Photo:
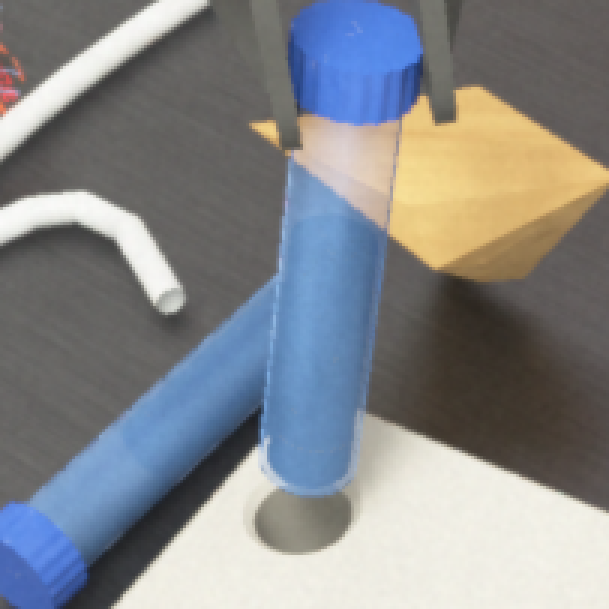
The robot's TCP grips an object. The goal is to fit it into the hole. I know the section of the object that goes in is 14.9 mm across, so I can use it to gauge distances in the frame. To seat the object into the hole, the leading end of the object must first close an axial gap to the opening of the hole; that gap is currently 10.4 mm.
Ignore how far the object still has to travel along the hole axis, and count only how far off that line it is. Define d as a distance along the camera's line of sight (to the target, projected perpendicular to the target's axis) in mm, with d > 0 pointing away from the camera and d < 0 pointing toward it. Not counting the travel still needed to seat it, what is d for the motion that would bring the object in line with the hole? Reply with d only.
1.2

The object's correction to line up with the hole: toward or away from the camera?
Away

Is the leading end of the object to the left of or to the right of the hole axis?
Right

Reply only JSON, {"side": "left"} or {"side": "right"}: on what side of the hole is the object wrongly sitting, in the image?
{"side": "right"}

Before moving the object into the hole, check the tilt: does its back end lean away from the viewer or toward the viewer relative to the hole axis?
Away

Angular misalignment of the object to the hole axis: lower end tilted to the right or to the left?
Left

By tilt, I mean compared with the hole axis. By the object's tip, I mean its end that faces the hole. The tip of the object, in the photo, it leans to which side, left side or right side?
left
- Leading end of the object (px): (307, 468)
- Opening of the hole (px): (302, 510)
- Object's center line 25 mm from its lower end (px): (322, 339)
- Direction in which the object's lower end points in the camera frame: [-0.17, 0.73, 0.67]
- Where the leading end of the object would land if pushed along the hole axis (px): (316, 513)
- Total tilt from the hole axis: 14 deg
